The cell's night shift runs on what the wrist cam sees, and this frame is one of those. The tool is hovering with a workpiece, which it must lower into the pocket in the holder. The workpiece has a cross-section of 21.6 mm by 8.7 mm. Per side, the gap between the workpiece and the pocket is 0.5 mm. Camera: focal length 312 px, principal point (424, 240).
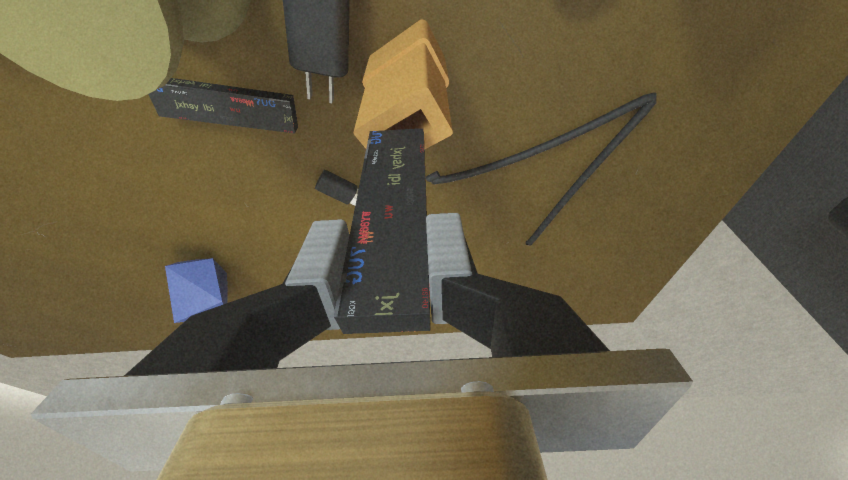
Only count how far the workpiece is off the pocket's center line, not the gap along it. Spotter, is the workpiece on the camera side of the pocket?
No
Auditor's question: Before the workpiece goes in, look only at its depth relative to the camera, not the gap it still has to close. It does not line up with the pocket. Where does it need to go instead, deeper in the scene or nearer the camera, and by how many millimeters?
Nearer the camera, 2.4 mm
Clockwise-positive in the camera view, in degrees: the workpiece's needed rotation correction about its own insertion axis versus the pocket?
-28°
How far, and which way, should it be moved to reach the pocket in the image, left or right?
2.0 mm right
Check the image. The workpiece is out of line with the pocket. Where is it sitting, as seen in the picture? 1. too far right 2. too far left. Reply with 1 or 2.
2
